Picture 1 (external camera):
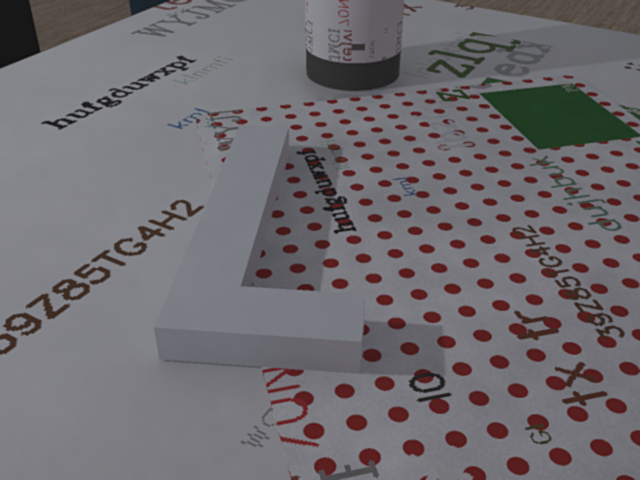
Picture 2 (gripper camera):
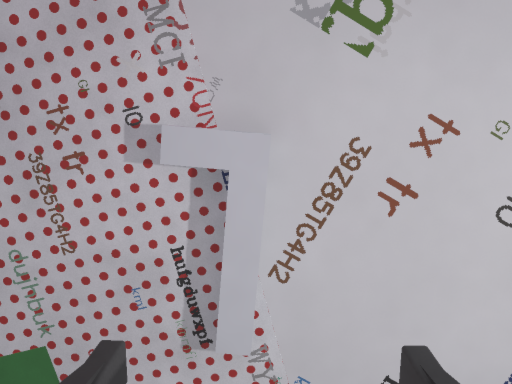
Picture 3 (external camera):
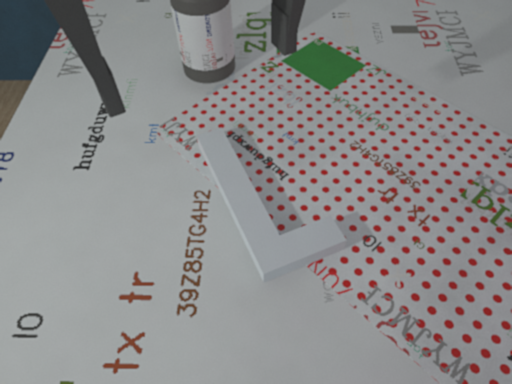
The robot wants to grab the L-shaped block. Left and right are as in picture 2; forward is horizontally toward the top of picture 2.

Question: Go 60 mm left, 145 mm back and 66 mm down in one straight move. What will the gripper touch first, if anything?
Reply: Nothing
